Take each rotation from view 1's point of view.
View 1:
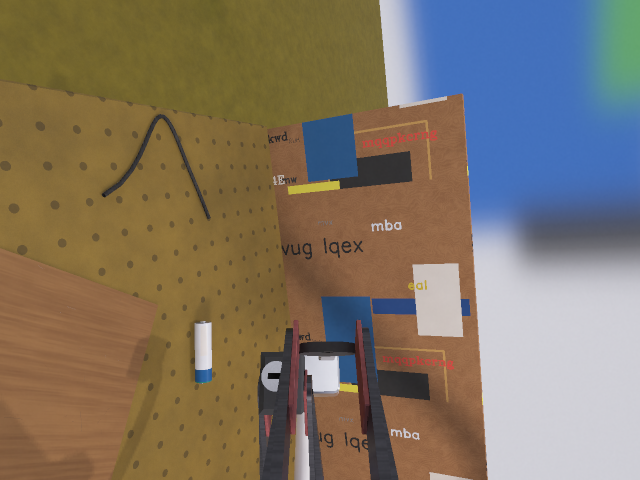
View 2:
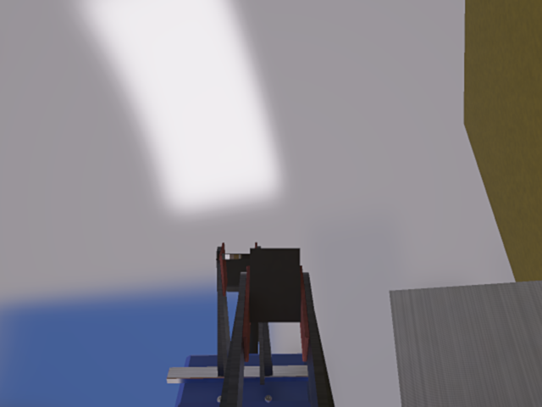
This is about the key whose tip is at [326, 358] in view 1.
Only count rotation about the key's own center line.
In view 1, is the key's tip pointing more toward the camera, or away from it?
away
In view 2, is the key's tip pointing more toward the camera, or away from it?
toward
